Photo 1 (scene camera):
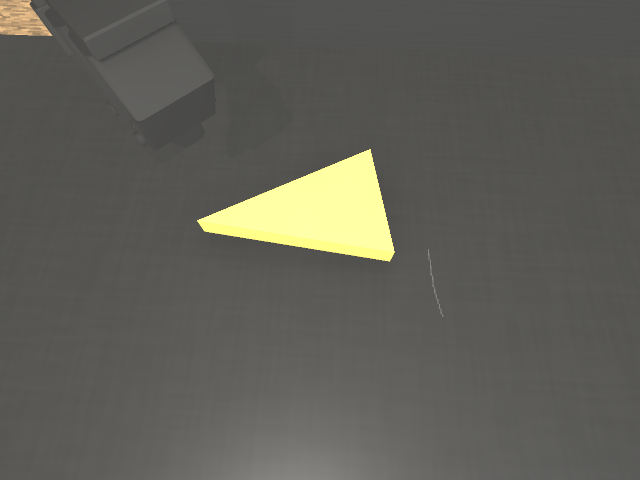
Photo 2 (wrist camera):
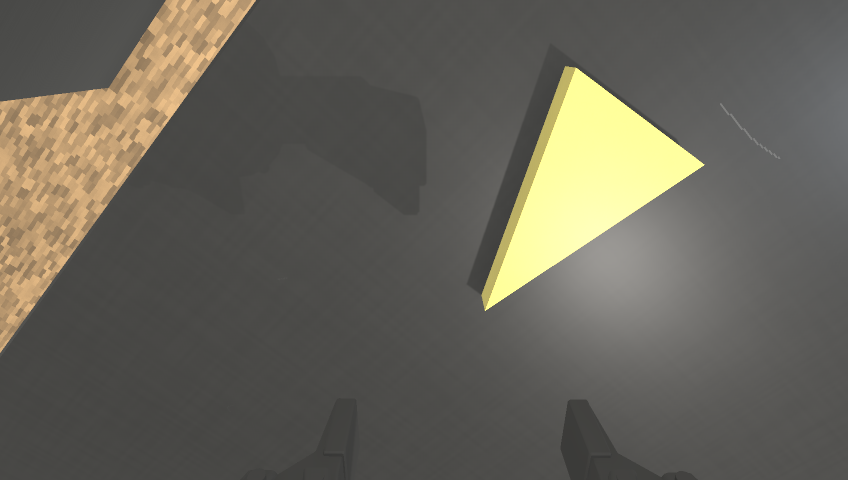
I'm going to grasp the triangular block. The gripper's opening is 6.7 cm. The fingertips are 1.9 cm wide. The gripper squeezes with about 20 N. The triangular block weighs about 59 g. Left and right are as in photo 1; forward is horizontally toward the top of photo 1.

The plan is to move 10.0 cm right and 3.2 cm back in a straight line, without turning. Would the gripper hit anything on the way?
No.
